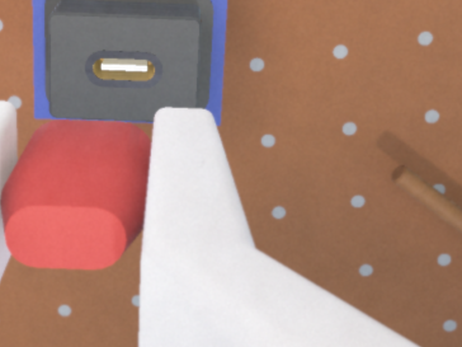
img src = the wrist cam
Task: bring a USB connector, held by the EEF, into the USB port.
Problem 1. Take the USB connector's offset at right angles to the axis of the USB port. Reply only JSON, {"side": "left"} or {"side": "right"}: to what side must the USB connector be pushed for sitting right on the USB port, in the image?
{"side": "right"}

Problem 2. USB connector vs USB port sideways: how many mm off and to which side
1.3 mm, left

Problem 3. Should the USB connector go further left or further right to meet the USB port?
right

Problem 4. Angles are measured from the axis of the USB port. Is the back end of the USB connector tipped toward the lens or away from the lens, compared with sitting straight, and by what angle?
Toward the lens, 4.2°

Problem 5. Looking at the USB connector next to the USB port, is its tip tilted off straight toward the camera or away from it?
Its tip is tilted off away from the camera.

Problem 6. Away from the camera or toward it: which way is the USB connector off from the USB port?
away

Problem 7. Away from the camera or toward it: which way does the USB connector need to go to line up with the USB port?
toward

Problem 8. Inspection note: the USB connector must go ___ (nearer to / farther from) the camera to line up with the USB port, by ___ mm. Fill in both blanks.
Nearer to, 1.4 mm
